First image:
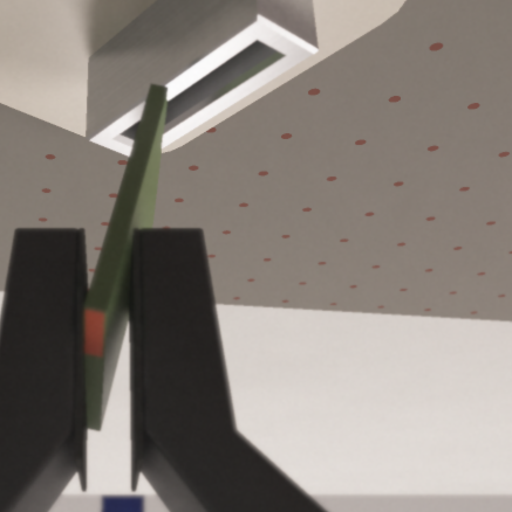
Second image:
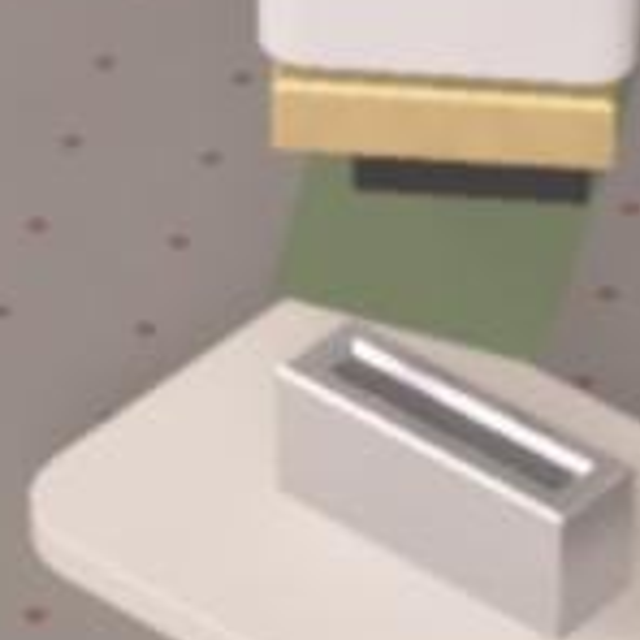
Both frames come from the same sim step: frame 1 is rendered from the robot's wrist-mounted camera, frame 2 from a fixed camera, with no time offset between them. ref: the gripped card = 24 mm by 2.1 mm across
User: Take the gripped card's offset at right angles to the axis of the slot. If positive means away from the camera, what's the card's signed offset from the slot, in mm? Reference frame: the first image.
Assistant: +4.0 mm
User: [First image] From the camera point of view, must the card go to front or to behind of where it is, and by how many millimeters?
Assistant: To front, 4.0 mm
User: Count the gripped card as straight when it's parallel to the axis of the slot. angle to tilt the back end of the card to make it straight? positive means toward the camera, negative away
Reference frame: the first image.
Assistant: -16.0°
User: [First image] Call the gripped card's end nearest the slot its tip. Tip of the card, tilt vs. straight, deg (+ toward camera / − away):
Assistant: -16.0°
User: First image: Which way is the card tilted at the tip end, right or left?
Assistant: Right
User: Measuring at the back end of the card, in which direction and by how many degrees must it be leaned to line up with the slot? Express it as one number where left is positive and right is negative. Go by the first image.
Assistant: -10.6°
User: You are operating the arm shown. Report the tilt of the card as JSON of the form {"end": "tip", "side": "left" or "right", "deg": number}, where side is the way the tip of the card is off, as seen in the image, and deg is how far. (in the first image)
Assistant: {"end": "tip", "side": "right", "deg": 10.6}
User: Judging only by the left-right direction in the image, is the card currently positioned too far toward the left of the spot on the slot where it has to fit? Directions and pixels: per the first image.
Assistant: Yes
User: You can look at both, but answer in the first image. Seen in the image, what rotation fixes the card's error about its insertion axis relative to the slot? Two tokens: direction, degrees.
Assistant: clockwise 36.8
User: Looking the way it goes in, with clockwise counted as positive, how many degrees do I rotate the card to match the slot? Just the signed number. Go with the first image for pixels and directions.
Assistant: +36.8
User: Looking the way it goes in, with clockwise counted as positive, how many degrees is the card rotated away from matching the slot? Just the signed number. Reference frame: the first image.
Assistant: -36.8
